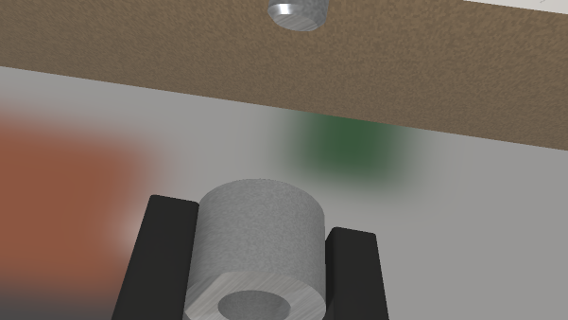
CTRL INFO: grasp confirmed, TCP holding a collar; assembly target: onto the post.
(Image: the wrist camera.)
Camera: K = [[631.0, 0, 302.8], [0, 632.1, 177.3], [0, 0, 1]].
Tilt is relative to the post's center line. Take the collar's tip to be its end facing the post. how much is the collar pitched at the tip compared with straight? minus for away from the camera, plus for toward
-33.9°
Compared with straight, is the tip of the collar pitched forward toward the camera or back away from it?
The tip is pitched back away from the camera.
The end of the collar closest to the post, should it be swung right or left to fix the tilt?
It should be swung right.
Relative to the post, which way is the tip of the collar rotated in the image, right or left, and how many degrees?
Left, 4.8 degrees
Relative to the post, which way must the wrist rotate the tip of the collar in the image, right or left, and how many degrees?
Right, 4.8 degrees
